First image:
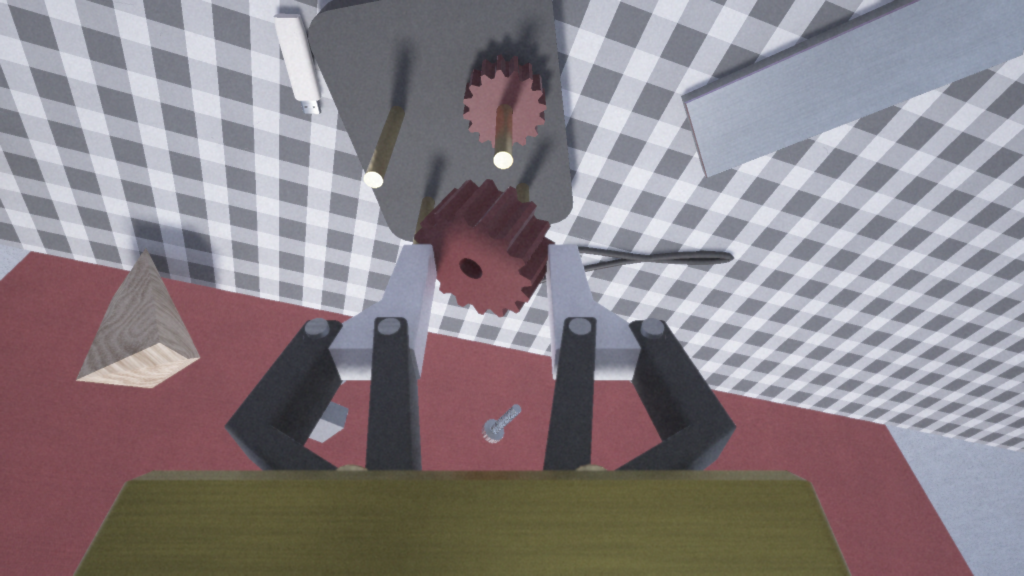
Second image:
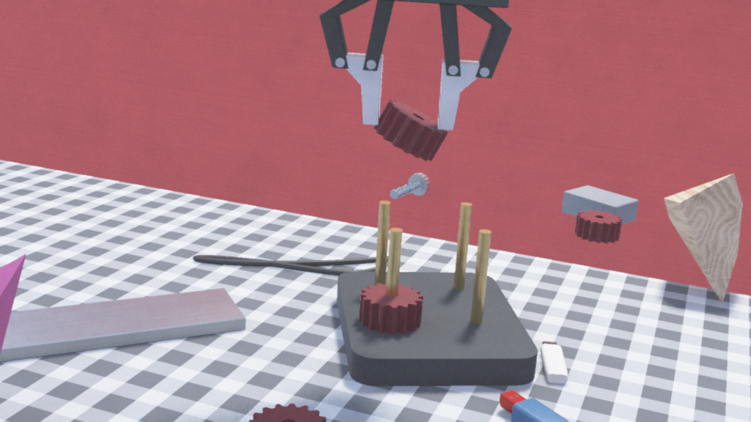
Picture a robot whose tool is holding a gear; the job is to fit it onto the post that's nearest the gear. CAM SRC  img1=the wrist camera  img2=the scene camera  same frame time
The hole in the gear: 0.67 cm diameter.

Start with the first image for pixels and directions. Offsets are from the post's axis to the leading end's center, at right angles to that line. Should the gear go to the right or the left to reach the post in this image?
The right
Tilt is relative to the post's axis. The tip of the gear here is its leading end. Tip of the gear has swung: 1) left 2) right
2
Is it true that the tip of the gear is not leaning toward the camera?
No
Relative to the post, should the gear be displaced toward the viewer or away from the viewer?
Away from the viewer
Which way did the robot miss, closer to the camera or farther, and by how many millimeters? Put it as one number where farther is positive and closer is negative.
-6 mm
